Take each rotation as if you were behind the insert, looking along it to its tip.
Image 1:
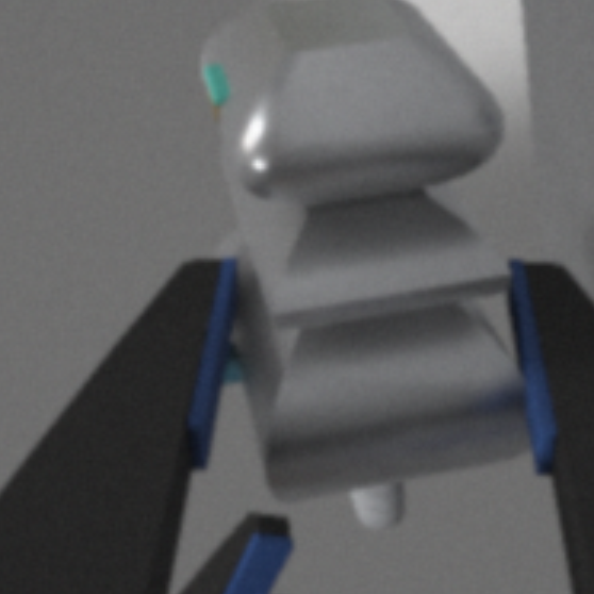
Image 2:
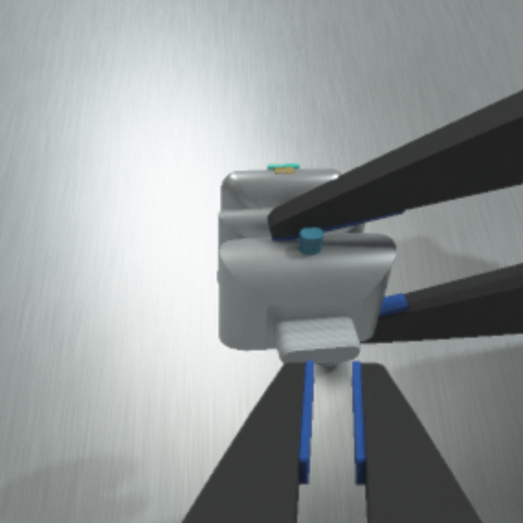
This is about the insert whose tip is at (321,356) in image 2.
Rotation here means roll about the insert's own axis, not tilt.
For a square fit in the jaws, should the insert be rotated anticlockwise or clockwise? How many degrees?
Clockwise, 14°
